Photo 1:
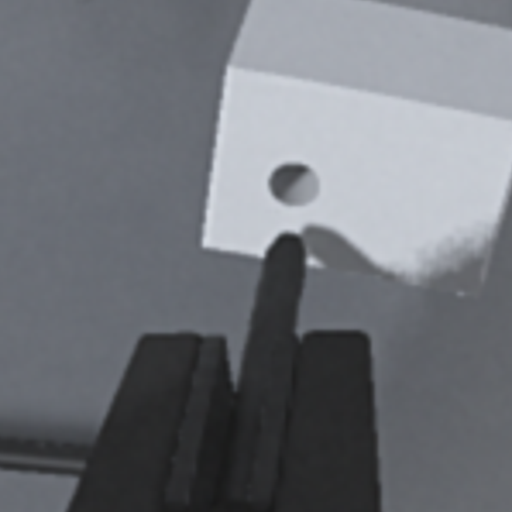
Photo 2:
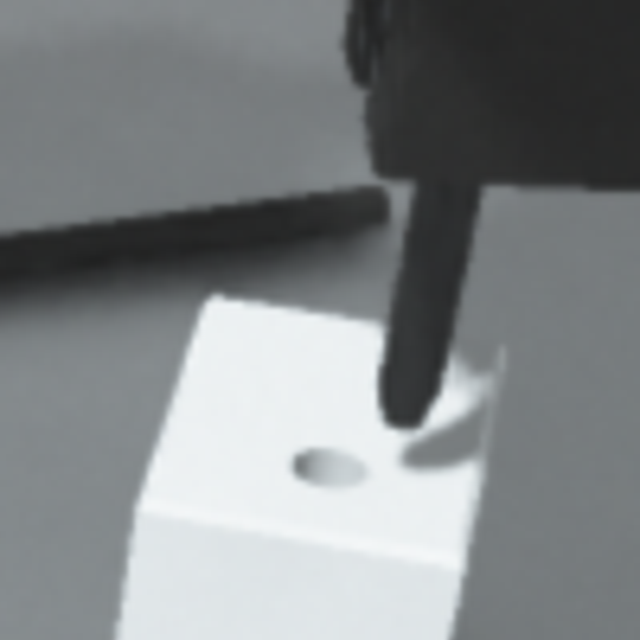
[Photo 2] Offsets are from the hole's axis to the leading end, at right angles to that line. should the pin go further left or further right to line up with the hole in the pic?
further left
